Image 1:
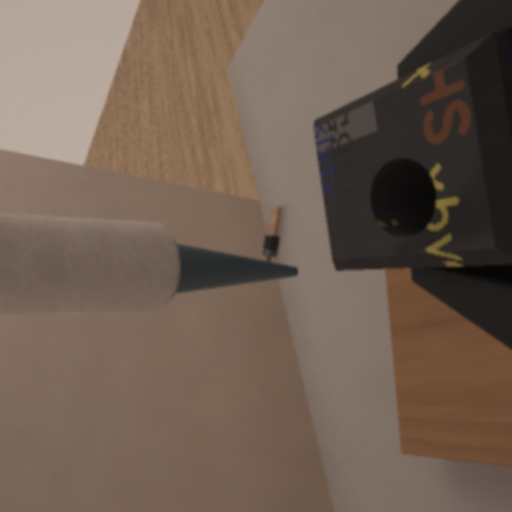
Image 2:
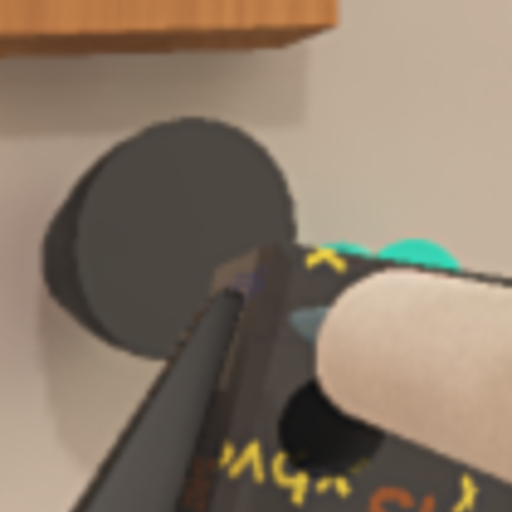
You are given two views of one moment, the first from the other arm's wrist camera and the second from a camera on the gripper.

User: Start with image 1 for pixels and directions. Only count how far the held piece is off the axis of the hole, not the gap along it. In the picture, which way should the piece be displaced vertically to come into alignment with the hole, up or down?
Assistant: Up

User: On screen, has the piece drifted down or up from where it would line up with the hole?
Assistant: Down

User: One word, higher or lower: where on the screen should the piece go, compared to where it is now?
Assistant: higher

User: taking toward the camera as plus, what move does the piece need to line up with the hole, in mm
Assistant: +9.3 mm

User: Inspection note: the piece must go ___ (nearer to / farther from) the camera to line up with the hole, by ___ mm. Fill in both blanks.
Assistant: Nearer to, 9.3 mm

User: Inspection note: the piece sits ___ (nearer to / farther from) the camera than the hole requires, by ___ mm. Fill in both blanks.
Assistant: Farther from, 9.3 mm

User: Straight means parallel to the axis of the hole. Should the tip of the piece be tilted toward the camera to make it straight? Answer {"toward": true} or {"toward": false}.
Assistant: {"toward": true}

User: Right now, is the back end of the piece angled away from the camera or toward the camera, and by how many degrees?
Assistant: Toward the camera, 7 degrees

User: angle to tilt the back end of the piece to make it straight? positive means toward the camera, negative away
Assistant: -7°

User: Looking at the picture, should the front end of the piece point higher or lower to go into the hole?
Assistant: higher
